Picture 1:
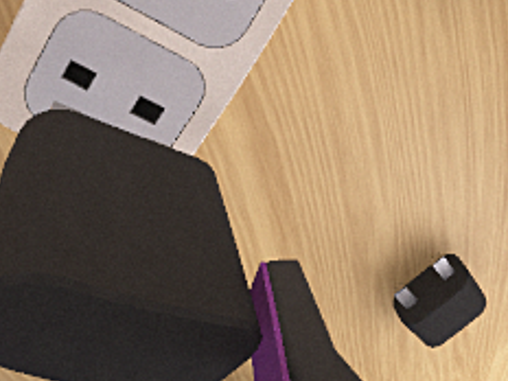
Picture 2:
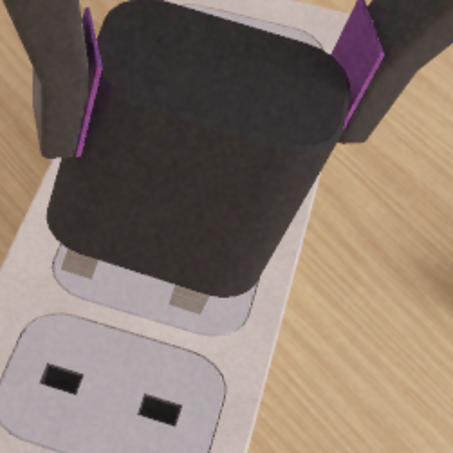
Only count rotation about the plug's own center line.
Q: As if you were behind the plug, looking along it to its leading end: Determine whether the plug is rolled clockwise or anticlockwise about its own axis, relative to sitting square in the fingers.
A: clockwise
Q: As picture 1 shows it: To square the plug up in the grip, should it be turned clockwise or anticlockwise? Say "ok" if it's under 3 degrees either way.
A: anticlockwise
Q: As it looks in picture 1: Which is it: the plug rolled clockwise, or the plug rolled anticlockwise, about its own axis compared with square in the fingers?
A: clockwise
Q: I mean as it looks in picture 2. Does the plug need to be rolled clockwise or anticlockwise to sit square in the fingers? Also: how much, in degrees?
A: anticlockwise, 24 degrees
